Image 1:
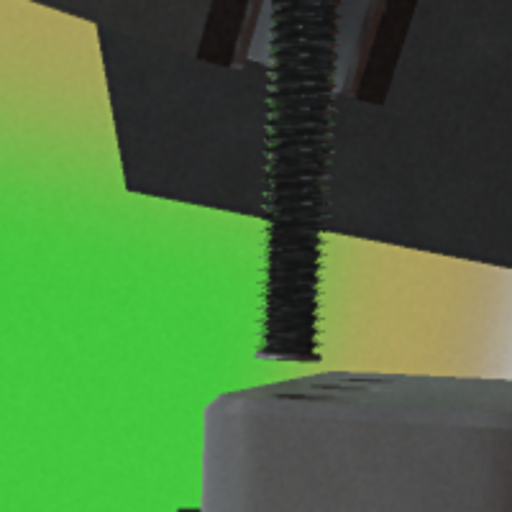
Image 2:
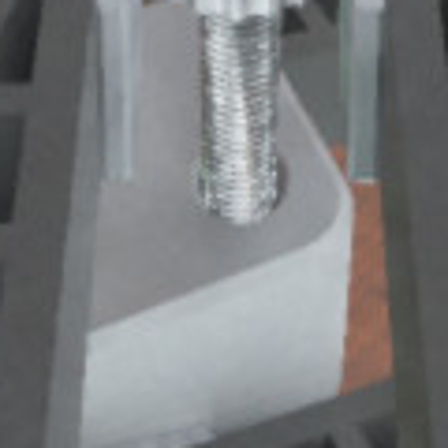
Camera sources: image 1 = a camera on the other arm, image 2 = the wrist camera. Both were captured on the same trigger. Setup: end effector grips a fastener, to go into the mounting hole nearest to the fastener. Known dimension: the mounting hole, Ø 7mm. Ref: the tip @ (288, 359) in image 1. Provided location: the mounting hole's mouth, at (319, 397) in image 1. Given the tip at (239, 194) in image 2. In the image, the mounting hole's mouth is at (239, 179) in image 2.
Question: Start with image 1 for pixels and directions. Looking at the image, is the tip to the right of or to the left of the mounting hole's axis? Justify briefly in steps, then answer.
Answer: Tip at (288, 359), mounting hole at (319, 397)
Gap along the axis ≈ 3.0 mm
Pushed straight in, it lands at (287, 395)
Its miss has a component of 32.6 px to the left
Scale that way ≈ 11.92 px/mm
Offset = 32.6 / 11.92 = 2.7 mm
Answer: left
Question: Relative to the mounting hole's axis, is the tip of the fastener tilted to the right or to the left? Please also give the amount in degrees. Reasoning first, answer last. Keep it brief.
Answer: Tip at (288, 359)
20 mm back along its center line: (300, 113)
If it were straight, that would be at (297, 113)
The difference has a component of 2.9 px to the right
At about 12.21 px/mm, that's 2.9 / 12.21 = 0.2 mm
Its rear end leans asin(0.2 / 20) = 1° that way, so its tip points to the left
Answer: left, 1 deg
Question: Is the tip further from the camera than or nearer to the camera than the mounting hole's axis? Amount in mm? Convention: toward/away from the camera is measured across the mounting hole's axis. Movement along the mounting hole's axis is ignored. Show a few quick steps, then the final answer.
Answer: Image 1: tip at (288, 359), mounting hole at (319, 397)
Image 2: tip at (239, 194), mounting hole at (239, 179)
Let g be the gap along the axis, d the offset away from image 1's camera, and s the offset to the right in image 1
s ≈ -2.7 mm
In image 1 it looks 3.1 mm out along the axis: 1.0 g + 0.05 d = 3.1
In image 2 it looks -0.1 mm across the axis (right is positive): -0.82 d - 0.57 s = -0.1
Solving: g = 3.0 mm, d = 2.0 mm
Answer: further, 2.0 mm
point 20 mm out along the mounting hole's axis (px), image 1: (329, 150)
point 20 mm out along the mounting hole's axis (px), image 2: (240, 32)
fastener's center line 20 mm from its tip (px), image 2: (240, 41)
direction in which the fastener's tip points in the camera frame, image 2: [0.01, 0.63, 0.77]
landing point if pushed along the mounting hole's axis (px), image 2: (238, 214)
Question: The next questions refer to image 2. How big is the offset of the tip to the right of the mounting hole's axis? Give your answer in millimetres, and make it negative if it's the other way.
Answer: -0.1
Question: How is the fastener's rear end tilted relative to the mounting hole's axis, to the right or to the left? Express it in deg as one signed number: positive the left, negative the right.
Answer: 0
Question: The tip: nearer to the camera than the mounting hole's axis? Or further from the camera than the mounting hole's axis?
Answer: nearer
